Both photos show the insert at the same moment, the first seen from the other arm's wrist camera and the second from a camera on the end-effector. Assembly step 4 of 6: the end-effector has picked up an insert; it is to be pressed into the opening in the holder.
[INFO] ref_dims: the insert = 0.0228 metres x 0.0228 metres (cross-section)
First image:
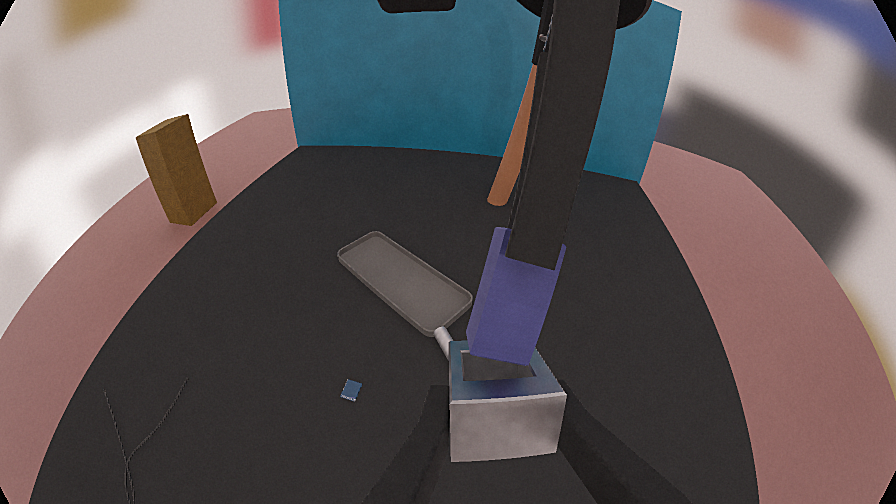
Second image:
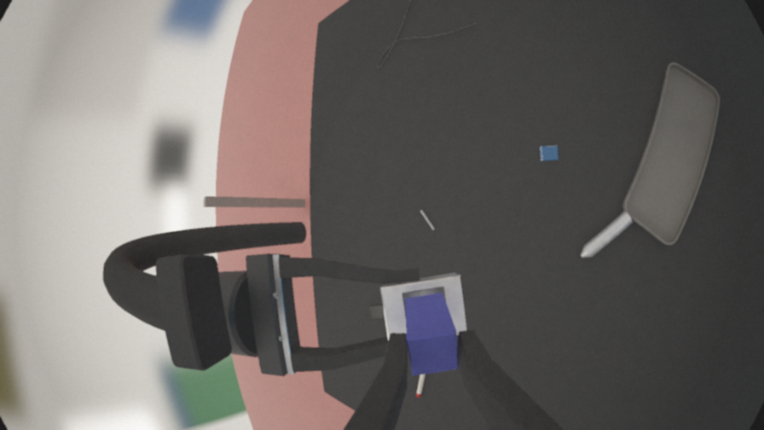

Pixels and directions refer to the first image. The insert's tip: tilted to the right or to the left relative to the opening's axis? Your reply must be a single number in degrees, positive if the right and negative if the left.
-16

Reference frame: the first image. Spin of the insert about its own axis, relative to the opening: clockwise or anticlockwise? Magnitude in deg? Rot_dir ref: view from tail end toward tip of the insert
0°

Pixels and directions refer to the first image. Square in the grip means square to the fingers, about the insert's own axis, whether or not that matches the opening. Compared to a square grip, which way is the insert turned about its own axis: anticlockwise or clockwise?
Anticlockwise

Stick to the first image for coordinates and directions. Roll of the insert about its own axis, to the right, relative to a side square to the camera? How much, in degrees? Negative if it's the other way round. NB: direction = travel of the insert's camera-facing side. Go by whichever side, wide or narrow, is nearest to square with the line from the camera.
16

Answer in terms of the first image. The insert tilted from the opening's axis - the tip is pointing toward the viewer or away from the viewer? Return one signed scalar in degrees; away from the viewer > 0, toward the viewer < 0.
-3

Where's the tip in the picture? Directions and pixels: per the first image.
(494, 349)

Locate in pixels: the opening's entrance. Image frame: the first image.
(495, 362)

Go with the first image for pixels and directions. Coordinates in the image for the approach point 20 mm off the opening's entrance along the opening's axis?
(496, 316)

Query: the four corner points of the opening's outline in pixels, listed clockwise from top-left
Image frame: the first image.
(461, 351), (519, 348), (534, 375), (465, 380)

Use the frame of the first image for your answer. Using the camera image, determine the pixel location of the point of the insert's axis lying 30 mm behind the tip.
(516, 277)

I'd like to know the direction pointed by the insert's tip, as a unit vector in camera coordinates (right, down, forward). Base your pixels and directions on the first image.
[-0.25, 0.96, 0.11]

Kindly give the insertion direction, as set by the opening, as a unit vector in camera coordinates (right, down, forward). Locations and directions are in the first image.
[0.02, 0.99, 0.13]

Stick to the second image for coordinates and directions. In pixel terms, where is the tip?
(425, 311)

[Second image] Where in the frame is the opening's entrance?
(425, 310)

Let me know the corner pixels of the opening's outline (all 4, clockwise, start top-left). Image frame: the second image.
(403, 293), (443, 287), (447, 325), (408, 331)

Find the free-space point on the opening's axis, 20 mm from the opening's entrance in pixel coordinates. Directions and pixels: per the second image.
(427, 316)

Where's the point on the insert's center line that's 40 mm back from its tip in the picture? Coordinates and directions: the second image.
(432, 347)

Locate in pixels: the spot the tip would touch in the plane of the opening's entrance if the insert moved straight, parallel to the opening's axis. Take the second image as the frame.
(425, 309)

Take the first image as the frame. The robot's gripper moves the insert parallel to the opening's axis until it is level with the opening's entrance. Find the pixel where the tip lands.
(494, 363)

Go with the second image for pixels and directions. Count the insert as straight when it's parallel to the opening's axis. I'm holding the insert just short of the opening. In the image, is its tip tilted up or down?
Up

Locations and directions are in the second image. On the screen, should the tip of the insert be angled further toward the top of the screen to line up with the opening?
No
